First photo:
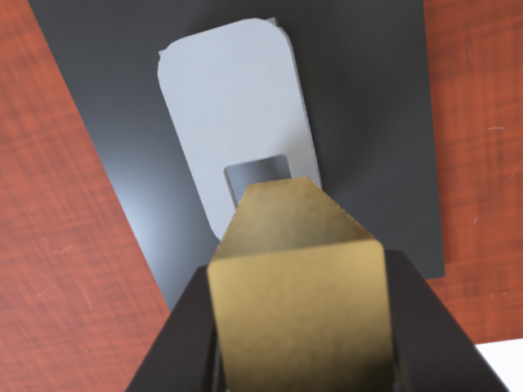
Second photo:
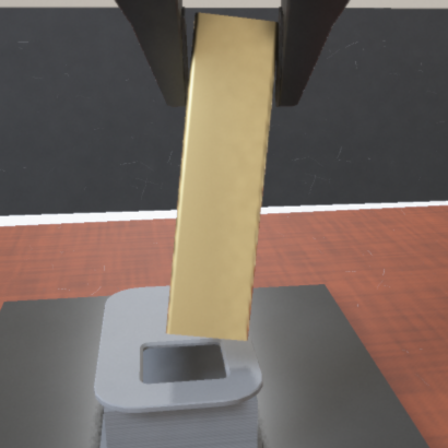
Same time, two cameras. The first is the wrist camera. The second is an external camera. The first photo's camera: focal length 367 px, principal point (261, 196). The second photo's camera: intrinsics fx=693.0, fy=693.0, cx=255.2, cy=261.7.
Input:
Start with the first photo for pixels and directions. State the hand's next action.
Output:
Tilt the grasped square peg's rear end 17° away from the viewer, pivoting on its leading end. Twist it 6° anticlockwise, as seen from its rear end. Move the grasped square peg 9 mm to the left and 2 mm toward the viewer. Then push it straight in.
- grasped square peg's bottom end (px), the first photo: (281, 210)
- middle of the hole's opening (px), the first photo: (262, 190)
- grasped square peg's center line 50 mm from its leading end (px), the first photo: (288, 246)
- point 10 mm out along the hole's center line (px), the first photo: (260, 200)
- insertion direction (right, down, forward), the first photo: [0.09, -0.42, 0.91]
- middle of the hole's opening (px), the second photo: (183, 359)
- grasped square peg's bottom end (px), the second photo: (207, 329)
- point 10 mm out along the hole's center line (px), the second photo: (182, 332)
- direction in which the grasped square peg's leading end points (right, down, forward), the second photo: [-0.10, 0.99, 0.08]
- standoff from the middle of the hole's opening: 13 mm
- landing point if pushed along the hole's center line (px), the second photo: (208, 365)
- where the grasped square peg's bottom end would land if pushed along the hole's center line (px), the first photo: (283, 197)
